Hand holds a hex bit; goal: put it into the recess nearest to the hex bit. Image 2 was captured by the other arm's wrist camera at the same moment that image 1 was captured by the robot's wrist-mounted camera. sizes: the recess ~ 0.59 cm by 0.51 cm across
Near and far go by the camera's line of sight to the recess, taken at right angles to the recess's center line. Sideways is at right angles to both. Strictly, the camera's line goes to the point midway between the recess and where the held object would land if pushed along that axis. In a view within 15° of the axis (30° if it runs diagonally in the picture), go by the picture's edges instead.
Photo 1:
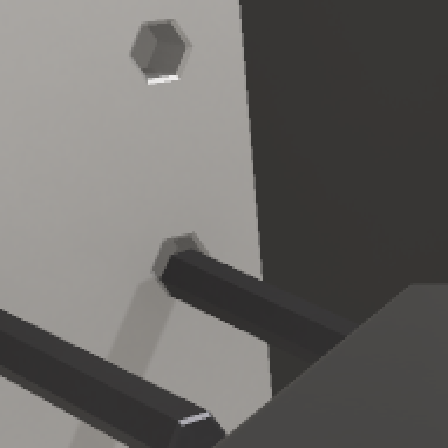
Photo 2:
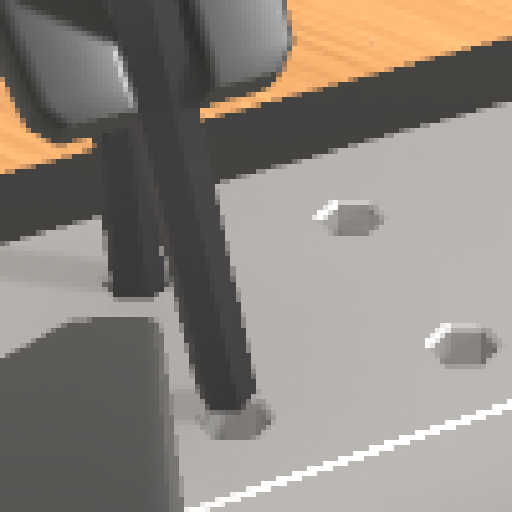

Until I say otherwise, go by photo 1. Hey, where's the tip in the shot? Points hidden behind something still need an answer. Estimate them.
(179, 271)
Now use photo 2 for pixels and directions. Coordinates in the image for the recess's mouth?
(235, 417)
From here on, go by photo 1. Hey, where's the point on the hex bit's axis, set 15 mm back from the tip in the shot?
(283, 320)
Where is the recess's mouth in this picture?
(181, 264)
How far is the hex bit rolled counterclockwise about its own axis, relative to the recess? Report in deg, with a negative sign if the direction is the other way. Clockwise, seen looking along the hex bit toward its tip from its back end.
0
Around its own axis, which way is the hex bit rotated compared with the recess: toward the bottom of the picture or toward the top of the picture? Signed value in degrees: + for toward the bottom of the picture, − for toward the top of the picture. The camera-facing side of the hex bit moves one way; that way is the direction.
0
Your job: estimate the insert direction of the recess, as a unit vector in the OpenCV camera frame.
[-0.71, -0.17, 0.68]
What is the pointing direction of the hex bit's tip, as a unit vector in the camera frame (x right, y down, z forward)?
[-0.80, -0.28, 0.53]
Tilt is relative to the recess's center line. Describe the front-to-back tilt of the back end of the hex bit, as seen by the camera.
Leaning away from the camera
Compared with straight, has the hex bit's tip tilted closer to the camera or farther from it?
Closer to the camera.
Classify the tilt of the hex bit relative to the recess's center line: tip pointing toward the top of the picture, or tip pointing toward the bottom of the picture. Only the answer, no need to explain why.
up
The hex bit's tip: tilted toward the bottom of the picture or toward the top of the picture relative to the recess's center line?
up
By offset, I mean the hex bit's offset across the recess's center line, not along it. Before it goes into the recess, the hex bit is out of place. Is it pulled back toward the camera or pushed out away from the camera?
Pulled back
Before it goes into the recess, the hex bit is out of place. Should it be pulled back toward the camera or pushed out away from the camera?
Pushed out
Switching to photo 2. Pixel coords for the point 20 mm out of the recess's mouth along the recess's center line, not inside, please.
(218, 214)
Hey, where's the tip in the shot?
(227, 394)
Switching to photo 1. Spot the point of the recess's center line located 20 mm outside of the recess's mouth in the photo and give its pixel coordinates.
(295, 308)
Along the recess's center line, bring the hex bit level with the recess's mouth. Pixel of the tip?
(170, 268)
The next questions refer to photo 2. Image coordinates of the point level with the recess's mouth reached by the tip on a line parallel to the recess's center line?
(229, 409)
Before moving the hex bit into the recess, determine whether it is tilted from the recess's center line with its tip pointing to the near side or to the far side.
far side
